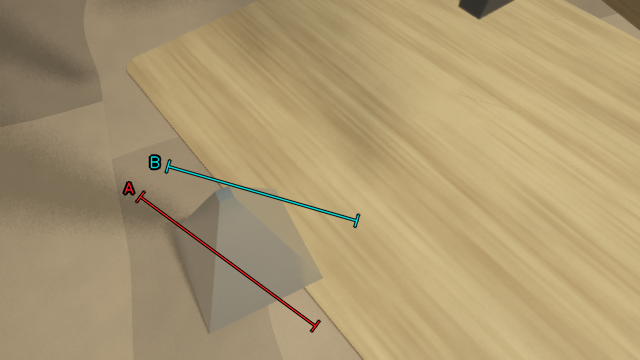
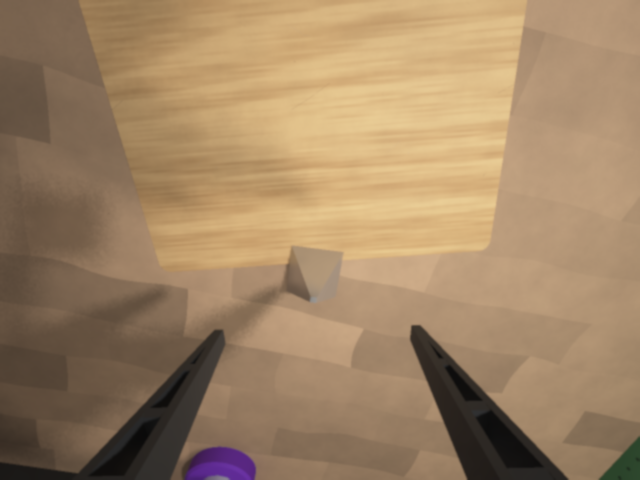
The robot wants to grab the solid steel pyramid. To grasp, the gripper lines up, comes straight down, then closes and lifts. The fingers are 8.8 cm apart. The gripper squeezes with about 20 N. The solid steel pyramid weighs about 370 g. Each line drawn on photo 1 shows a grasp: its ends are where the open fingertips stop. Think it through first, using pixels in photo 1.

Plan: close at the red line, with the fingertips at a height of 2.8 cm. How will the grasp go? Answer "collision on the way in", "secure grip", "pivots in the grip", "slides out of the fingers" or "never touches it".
Open fingertips: (140, 196) and (315, 326)
Way in: clear.
The fingers overlap it by 1.3 cm from their tips.
They meet a corner or a slope.
That's too steep for friction to hold.
Answer: slides out of the fingers
